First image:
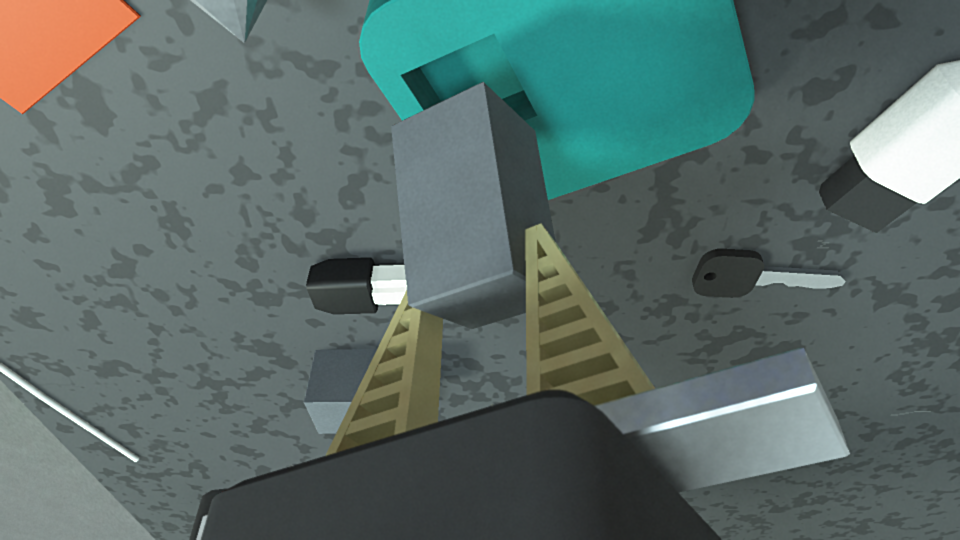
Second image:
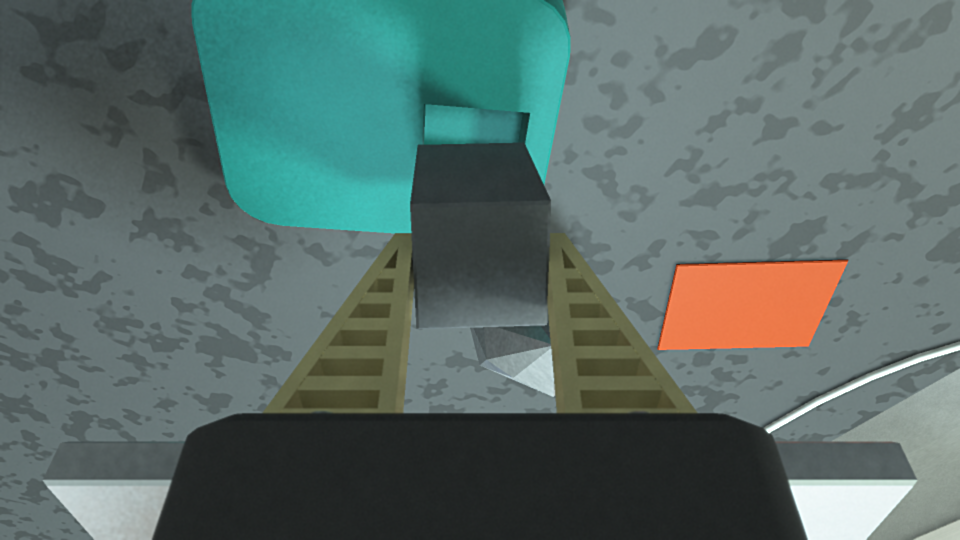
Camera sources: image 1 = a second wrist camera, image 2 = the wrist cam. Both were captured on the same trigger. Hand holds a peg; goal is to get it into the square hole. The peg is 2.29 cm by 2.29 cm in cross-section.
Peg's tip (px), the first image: (465, 126)
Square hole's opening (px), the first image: (470, 95)
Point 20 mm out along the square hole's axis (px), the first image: (467, 150)
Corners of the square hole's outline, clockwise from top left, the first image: (400, 75), (494, 33), (537, 115), (449, 149)
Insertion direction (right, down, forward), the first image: [0.02, -0.75, 0.67]
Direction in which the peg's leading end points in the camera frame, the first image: [-0.13, -0.92, 0.37]
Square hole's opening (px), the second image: (472, 152)
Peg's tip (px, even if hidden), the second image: (471, 194)
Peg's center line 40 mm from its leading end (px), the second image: (481, 265)
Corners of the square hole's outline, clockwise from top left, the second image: (423, 104), (530, 112), (516, 195), (420, 188)
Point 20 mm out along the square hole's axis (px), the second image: (472, 207)
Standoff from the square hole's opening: 13.6 mm
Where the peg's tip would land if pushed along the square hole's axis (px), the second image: (472, 157)
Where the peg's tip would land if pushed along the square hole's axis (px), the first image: (467, 90)
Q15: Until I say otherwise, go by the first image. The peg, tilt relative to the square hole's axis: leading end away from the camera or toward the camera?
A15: Toward
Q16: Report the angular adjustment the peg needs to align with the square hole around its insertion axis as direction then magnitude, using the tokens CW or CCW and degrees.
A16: CW 5
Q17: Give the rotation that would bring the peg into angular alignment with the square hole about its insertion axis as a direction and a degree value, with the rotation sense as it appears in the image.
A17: clockwise 5 deg
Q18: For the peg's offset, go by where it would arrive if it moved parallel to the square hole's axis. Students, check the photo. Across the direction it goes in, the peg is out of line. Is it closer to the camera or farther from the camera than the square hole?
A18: Closer
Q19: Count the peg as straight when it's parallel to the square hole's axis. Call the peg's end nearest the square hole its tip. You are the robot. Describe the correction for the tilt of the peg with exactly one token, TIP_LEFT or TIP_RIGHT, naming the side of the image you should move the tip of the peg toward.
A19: TIP_RIGHT
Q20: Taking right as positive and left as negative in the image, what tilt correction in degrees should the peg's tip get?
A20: 10°
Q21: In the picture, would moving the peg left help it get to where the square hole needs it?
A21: No
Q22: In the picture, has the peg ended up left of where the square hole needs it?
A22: Yes
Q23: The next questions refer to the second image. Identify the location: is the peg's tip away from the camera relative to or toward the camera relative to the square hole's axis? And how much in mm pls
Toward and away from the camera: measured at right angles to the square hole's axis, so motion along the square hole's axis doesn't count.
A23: Away, 1.5 mm
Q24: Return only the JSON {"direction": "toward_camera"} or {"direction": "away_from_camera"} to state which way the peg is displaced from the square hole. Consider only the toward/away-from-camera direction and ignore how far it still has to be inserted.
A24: {"direction": "away_from_camera"}
